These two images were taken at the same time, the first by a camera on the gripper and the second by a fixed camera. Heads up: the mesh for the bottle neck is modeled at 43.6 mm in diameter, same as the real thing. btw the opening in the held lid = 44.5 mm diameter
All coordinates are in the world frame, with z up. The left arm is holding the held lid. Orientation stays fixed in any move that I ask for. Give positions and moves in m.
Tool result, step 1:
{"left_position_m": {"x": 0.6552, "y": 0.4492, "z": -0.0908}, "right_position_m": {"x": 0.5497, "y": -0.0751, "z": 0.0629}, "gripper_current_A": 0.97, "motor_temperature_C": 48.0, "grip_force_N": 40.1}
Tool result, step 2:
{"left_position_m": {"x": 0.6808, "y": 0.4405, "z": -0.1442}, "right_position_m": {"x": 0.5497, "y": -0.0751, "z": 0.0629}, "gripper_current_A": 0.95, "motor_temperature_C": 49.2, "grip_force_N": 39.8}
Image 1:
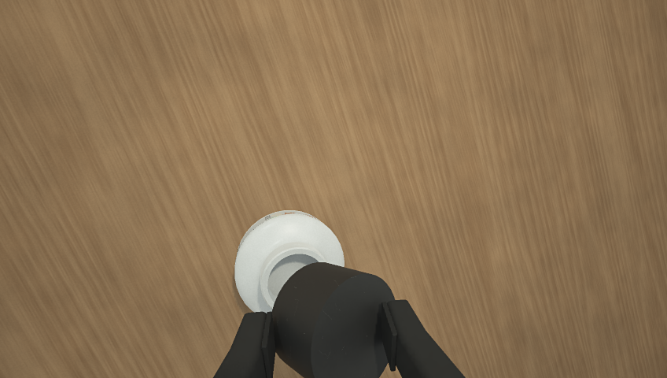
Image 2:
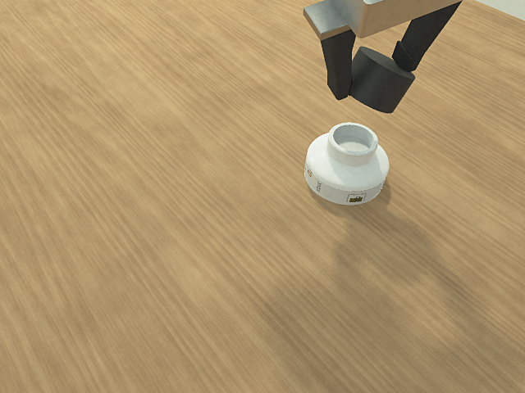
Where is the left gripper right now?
{"x": 0.6808, "y": 0.4405, "z": -0.1442}
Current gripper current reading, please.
0.95 A
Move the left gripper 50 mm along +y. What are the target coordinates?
{"x": 0.6808, "y": 0.4905, "z": -0.1442}
